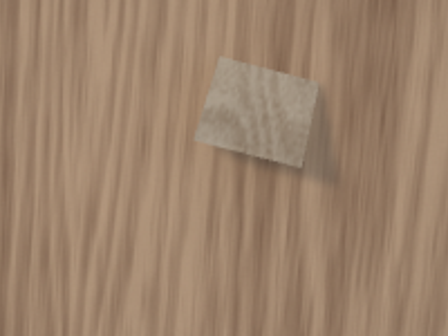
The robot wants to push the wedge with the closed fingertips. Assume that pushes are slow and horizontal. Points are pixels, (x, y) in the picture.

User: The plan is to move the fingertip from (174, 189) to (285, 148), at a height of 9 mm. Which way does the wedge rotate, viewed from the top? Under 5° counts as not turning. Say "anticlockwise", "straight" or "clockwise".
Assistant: anticlockwise
